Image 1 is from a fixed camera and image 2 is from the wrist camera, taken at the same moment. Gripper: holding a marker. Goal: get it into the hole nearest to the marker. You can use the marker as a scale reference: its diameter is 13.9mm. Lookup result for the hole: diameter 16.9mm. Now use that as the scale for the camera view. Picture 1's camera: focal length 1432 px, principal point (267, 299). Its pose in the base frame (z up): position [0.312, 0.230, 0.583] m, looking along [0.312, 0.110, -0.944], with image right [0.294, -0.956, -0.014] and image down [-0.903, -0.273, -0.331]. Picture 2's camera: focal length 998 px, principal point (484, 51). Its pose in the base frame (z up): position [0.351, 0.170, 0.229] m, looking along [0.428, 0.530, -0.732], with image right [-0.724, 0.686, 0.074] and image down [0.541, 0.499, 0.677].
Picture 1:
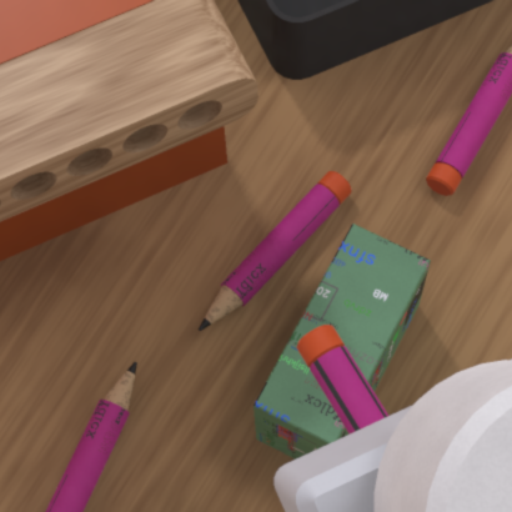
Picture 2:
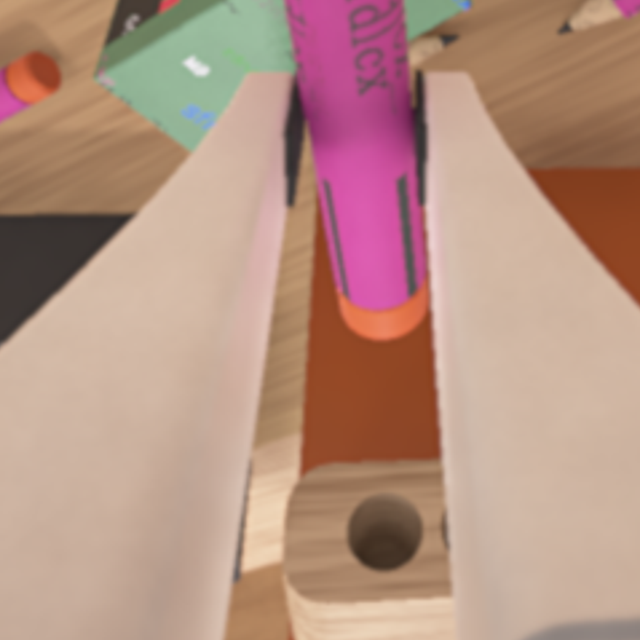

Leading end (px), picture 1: (313, 334)
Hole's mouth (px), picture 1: (200, 115)
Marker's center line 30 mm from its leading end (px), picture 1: (361, 412)
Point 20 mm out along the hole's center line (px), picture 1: (224, 162)
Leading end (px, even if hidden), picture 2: (385, 303)
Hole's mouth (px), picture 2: (385, 531)
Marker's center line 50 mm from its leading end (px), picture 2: (355, 79)
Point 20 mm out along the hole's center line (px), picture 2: (386, 491)
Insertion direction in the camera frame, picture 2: [-0.08, 0.74, 0.67]
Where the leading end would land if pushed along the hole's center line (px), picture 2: (381, 532)
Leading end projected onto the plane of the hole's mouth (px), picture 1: (202, 114)

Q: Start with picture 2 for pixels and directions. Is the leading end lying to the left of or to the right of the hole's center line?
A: Left

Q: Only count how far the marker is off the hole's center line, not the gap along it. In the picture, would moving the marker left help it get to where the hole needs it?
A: No

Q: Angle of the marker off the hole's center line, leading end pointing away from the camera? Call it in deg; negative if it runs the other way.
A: 0

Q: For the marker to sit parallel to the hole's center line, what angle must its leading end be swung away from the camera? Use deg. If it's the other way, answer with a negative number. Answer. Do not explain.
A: 0

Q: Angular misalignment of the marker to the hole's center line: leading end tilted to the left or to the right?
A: Right

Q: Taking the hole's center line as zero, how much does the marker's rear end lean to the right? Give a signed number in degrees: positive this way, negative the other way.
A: -5

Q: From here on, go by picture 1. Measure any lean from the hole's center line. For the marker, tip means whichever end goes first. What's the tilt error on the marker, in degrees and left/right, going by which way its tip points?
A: 5° left

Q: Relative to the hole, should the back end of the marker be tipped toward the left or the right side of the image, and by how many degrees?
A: Toward the left side, 5 degrees
